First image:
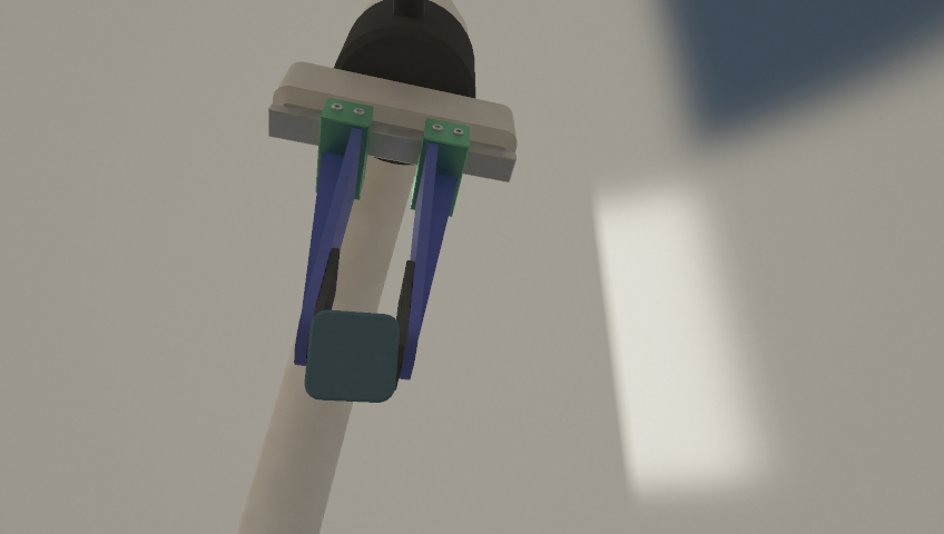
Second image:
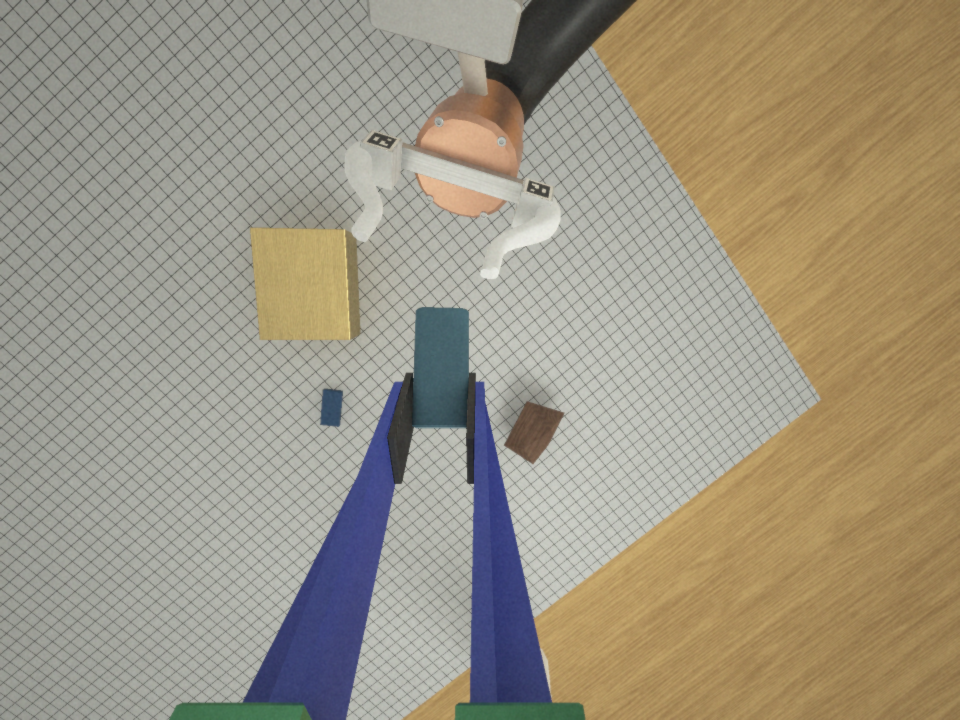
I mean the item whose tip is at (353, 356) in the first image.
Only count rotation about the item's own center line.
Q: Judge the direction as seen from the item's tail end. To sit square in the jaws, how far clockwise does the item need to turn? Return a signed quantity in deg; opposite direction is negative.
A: -4.4
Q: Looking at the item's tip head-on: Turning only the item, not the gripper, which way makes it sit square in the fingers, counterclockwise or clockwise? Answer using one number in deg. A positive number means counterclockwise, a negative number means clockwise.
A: -4.4
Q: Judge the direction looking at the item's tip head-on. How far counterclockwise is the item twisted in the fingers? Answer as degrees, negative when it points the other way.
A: 4.4
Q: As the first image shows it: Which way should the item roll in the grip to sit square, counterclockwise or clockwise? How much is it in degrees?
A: Clockwise, 4.4°
